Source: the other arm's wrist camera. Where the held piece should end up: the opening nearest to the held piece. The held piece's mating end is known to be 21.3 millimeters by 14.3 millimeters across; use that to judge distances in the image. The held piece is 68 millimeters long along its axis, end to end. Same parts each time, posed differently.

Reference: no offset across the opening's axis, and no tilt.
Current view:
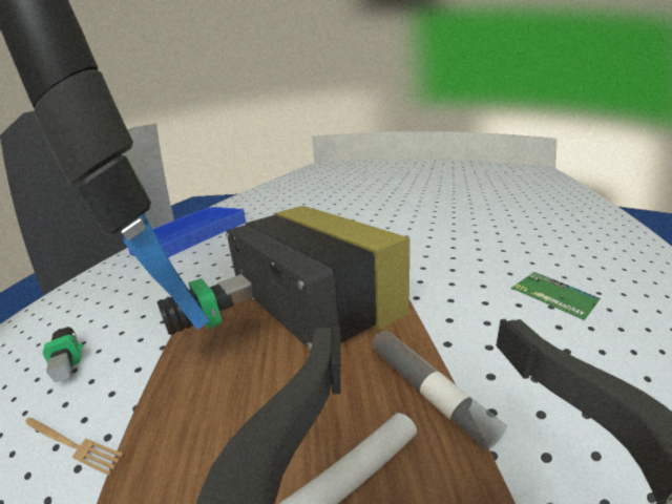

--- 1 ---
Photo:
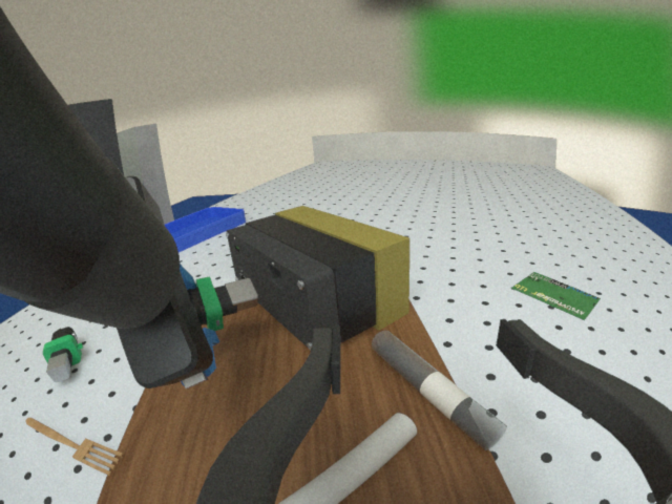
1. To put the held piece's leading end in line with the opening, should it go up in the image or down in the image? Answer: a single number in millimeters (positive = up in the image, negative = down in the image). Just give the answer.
6.0
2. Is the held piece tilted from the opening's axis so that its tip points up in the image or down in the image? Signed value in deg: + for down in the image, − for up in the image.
6
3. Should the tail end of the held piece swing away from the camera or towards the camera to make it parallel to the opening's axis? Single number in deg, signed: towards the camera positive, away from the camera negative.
2
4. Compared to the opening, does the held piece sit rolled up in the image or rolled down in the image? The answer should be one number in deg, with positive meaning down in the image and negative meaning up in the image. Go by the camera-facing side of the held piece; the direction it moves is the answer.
24

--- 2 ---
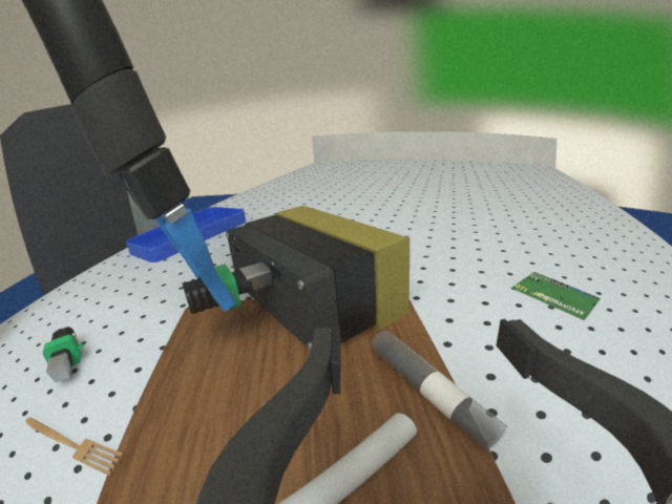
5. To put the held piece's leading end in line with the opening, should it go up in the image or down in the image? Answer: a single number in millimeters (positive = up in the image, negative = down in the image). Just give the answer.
-4.2
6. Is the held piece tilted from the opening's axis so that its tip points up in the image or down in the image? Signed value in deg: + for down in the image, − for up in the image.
3
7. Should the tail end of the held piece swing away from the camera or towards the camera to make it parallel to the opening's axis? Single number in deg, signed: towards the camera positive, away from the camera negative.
5
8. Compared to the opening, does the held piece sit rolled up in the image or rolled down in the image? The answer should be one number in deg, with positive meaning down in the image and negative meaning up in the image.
0

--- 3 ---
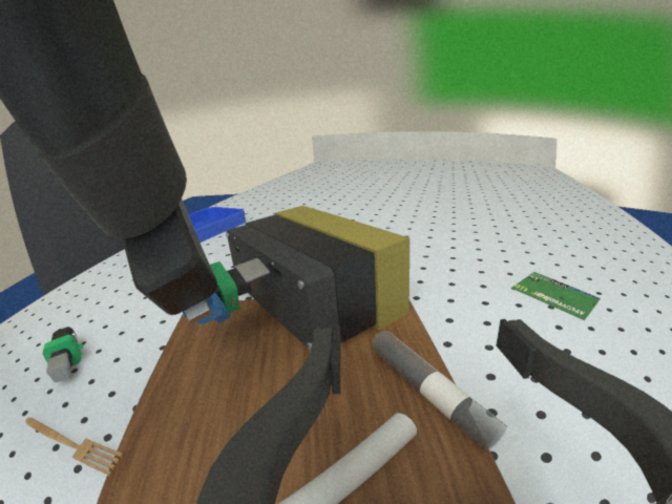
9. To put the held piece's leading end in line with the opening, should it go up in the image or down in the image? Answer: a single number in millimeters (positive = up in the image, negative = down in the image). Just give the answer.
-6.5
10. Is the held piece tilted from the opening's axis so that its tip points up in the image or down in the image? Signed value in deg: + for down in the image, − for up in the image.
-1
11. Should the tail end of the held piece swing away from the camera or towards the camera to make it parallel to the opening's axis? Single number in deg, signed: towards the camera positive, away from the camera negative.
1
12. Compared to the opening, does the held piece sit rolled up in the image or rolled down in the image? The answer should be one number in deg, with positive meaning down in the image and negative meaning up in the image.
15

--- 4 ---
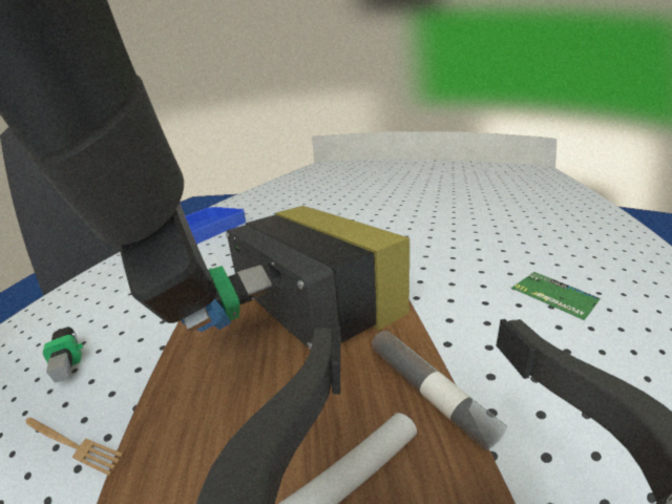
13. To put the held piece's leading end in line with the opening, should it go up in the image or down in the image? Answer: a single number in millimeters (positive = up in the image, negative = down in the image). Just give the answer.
0.0
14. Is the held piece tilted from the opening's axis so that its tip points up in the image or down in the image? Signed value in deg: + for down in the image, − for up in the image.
2
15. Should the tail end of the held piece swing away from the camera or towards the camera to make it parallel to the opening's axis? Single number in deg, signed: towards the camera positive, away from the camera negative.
0
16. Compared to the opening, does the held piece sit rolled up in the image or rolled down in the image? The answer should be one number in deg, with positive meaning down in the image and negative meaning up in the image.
33

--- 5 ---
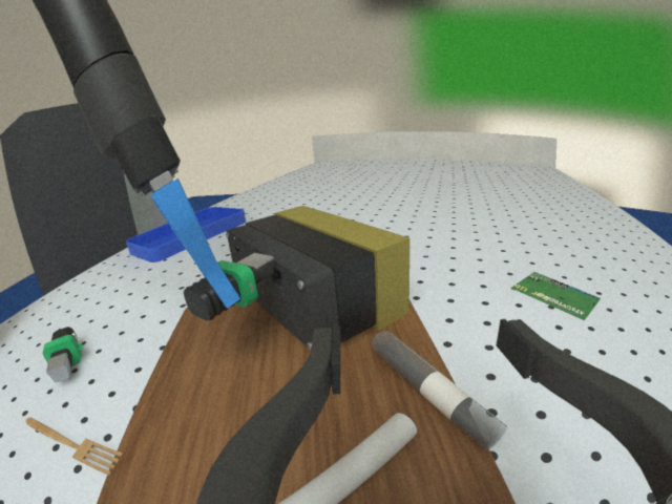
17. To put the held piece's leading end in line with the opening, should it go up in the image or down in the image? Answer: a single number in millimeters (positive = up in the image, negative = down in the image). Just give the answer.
-12.4
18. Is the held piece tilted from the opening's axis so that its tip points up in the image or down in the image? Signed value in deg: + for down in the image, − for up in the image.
-10
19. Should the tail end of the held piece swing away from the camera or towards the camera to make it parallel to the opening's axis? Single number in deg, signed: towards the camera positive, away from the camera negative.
-20
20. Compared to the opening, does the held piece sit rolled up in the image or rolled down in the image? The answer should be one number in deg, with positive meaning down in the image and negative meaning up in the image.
0

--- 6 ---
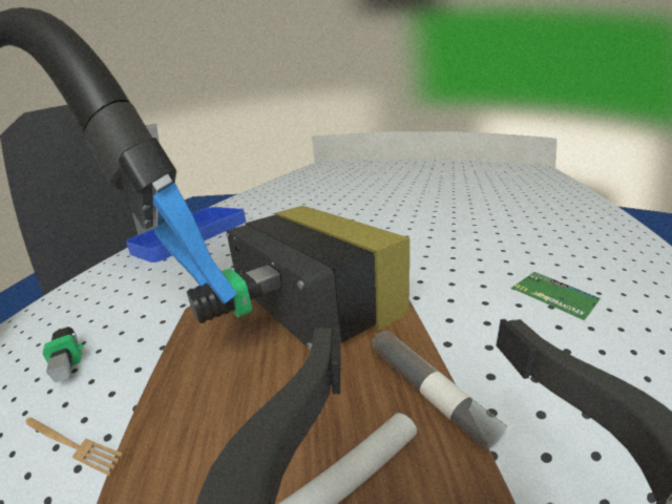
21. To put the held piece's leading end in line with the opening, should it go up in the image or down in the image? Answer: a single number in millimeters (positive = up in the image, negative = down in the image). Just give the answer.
0.0
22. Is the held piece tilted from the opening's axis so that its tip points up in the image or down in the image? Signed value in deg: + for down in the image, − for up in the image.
0
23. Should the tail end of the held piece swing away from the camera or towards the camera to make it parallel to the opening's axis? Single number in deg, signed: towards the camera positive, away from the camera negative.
0
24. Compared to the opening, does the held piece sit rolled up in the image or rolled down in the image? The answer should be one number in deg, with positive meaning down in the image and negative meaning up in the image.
1
